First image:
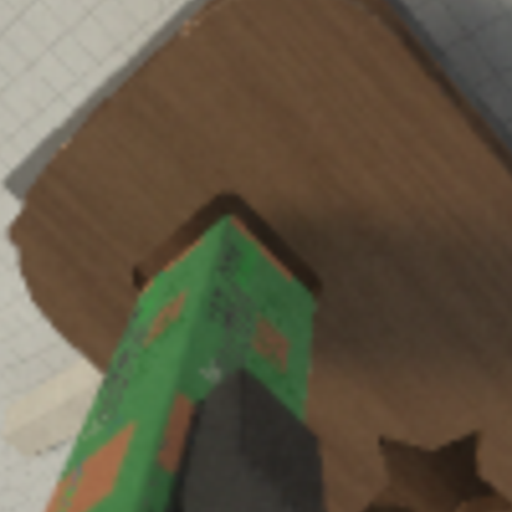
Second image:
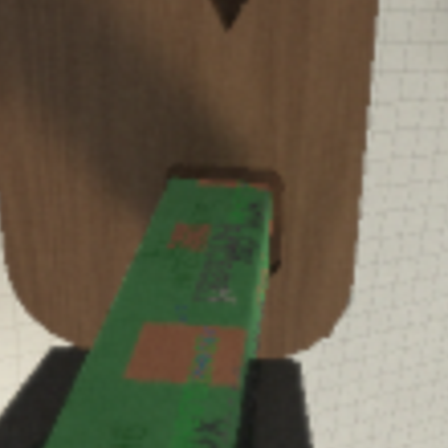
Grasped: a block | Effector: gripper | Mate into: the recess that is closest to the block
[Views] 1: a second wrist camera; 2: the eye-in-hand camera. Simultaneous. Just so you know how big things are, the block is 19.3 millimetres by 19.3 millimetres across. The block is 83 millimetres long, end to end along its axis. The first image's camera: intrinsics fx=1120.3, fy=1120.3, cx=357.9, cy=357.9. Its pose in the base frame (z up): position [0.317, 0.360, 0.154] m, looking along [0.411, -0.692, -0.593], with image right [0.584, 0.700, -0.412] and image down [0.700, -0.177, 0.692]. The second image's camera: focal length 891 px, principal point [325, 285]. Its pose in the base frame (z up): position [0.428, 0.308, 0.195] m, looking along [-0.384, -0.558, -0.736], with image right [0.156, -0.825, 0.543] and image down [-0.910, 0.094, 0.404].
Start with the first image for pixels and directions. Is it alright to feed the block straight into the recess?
Yes. It's lined up and straight, so slide it straight in.
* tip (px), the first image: [228, 296]
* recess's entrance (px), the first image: [227, 283]
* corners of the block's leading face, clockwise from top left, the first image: [139, 291], [230, 211], [318, 302], [227, 376]
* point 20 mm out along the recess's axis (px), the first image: [212, 337]
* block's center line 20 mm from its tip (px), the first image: [213, 354]
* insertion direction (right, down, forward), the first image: [0.00, -0.44, 0.90]
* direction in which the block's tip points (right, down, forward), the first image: [0.00, -0.44, 0.90]
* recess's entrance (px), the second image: [224, 222]
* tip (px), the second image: [219, 228]
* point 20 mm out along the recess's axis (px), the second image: [212, 265]
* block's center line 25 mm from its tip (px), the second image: [203, 286]
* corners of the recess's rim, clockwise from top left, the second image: [164, 162], [285, 170], [279, 278], [166, 271]
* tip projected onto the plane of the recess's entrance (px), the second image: [222, 218]
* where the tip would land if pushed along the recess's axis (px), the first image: [232, 284]
